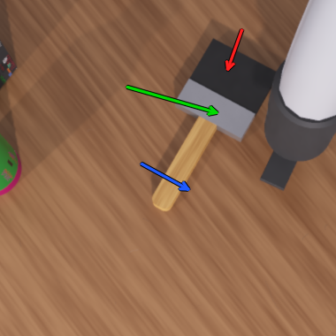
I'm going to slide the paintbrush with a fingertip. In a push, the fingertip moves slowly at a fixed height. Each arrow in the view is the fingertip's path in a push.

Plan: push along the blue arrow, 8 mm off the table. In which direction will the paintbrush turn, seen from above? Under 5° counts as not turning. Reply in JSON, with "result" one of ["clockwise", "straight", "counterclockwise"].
{"result": "counterclockwise"}
